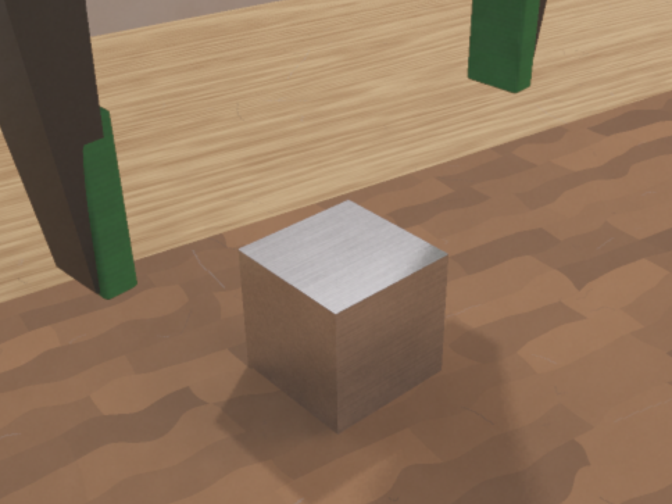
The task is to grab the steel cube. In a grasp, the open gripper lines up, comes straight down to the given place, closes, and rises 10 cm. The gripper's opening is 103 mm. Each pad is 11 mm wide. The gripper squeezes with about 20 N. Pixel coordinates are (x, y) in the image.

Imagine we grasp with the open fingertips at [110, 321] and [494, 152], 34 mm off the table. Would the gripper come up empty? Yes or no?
Yes
